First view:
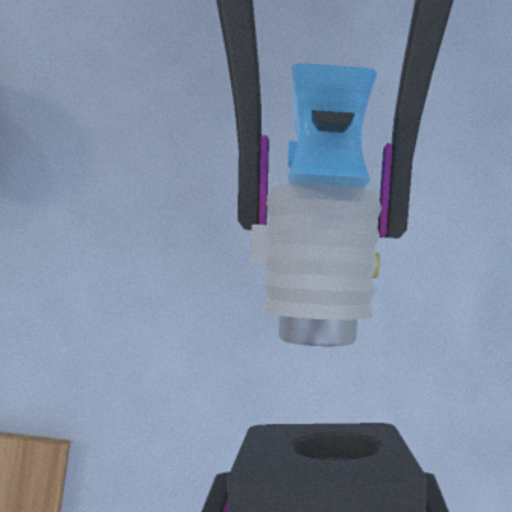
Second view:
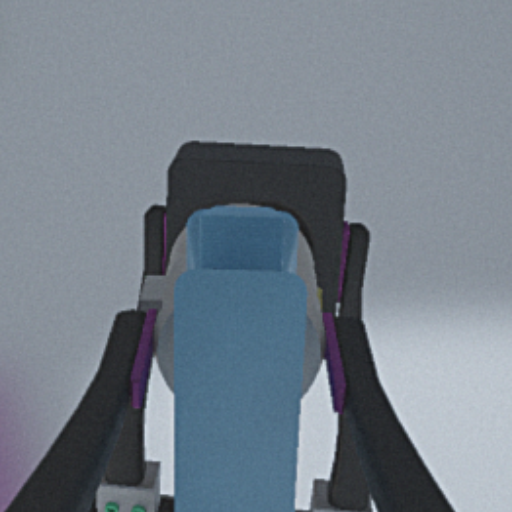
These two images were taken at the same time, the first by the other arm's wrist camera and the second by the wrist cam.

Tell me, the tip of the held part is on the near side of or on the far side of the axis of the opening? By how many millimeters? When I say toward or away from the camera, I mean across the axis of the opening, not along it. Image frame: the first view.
far side, 7.6 mm
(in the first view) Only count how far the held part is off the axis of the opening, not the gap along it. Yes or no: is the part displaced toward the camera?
No
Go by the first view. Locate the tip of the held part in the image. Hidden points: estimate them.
(317, 340)
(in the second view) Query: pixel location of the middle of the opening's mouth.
(266, 246)
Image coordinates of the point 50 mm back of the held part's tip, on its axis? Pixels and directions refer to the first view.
(327, 132)
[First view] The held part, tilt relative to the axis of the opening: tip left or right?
left
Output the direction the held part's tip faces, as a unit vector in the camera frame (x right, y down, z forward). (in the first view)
[-0.05, 0.98, 0.19]
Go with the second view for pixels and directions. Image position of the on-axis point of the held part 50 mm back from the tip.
(237, 409)
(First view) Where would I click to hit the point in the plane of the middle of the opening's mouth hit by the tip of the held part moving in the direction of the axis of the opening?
(318, 435)
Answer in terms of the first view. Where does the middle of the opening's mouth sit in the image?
(336, 444)
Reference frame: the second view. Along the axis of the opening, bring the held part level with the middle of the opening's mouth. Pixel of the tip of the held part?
(248, 213)
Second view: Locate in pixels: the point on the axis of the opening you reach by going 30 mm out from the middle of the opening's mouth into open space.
(260, 303)
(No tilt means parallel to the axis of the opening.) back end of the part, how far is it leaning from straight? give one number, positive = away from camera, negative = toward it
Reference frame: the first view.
-2°
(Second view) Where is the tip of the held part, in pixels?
(241, 255)
